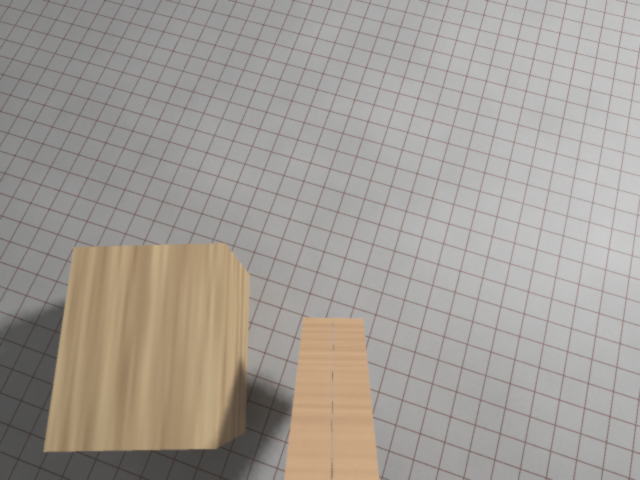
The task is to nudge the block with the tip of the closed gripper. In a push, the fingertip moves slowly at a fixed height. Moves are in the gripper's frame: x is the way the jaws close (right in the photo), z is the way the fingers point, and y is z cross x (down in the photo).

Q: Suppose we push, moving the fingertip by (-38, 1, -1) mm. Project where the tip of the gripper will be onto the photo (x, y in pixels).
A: (205, 345)

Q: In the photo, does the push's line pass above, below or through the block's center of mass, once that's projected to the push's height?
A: Through it

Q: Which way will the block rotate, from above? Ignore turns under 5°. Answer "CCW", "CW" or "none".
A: none
